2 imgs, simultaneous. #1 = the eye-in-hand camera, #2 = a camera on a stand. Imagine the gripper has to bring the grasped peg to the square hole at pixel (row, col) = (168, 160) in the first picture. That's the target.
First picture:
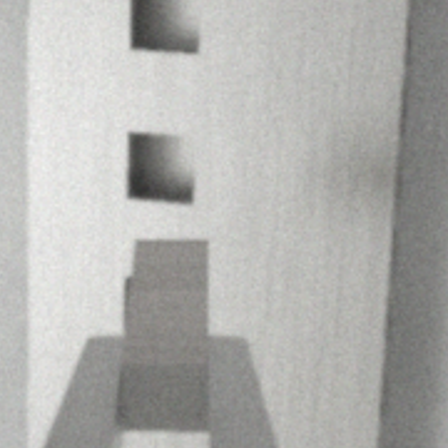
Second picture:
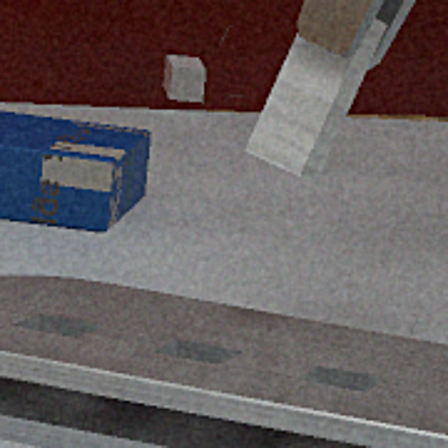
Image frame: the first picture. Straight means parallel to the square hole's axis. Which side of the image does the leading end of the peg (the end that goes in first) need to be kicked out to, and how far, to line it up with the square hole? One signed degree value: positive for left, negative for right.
-11.6°
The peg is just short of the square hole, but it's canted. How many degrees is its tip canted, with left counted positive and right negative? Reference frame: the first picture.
+11.6°
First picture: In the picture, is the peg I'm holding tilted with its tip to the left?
Yes
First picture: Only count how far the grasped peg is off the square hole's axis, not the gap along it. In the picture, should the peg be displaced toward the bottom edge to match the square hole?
No
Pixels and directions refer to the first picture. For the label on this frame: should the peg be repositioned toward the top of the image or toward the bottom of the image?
Top
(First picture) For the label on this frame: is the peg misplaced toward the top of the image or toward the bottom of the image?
Bottom
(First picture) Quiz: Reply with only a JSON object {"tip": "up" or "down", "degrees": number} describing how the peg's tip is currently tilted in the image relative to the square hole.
{"tip": "up", "degrees": 15.1}
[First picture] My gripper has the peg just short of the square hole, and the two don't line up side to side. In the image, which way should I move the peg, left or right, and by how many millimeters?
Left, 8.3 mm
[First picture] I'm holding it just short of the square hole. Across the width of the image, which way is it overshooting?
To the right.
